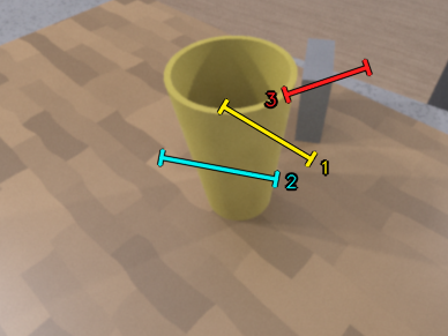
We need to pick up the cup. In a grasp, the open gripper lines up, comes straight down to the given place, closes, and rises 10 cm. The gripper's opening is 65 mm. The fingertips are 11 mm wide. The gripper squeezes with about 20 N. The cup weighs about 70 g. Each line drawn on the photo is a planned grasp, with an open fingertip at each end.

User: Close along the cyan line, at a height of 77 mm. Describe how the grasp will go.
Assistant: A finger catches its edge, and pushes it aside.
